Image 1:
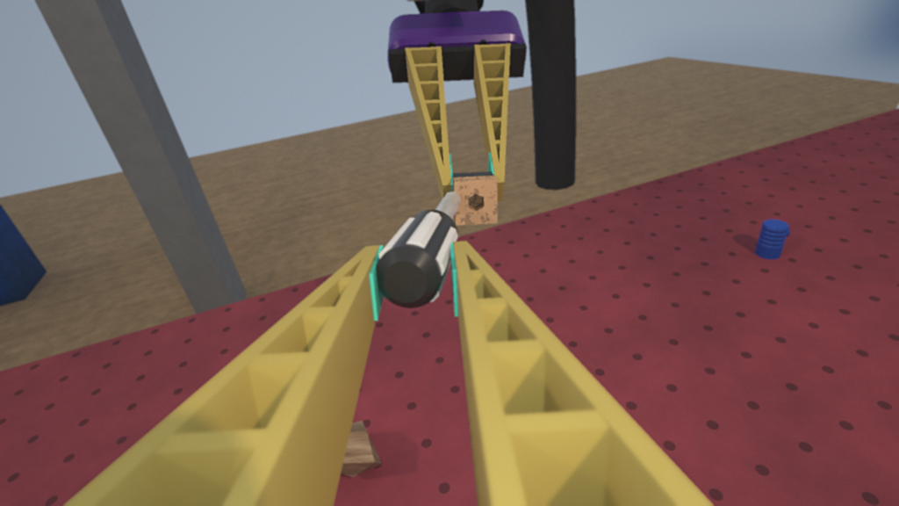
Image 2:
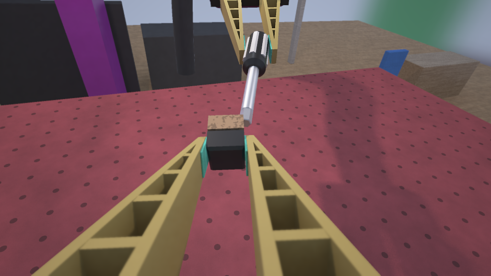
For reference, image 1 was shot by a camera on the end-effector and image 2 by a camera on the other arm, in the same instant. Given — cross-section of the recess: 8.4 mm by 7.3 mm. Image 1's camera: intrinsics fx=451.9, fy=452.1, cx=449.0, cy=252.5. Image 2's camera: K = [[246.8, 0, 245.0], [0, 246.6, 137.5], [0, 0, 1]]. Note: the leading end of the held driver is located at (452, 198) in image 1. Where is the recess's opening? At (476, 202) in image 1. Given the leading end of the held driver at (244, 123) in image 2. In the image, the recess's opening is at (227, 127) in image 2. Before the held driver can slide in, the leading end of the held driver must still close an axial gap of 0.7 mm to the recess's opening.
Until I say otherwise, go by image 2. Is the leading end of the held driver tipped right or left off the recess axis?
Left
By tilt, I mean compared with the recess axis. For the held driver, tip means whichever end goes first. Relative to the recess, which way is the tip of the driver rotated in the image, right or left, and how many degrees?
Left, 9 degrees
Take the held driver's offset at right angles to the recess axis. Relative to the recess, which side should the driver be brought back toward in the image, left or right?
Left
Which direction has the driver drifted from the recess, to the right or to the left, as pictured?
It has drifted to the right.
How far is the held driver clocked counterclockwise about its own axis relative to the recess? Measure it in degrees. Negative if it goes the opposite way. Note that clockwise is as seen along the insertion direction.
-22
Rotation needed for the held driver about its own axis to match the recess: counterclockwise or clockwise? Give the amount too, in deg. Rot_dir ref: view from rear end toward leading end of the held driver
Counterclockwise, 22 degrees
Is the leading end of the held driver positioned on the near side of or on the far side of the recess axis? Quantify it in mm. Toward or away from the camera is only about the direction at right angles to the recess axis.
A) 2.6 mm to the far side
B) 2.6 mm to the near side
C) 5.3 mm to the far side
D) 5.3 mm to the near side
B
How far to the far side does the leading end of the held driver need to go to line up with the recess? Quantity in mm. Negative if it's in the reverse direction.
2.6
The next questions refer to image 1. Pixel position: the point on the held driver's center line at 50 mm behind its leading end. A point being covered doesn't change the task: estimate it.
(435, 228)
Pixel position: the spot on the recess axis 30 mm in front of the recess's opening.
(482, 219)
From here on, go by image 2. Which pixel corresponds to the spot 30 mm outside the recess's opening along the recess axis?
(227, 95)
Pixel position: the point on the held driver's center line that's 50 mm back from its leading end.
(253, 73)
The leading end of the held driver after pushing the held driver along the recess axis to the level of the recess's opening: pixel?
(244, 124)
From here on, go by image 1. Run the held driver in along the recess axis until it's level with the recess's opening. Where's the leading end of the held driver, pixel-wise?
(452, 198)
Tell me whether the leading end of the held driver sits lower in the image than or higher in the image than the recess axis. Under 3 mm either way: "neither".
neither
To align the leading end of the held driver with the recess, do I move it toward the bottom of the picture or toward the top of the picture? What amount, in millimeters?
Down, 1.9 mm
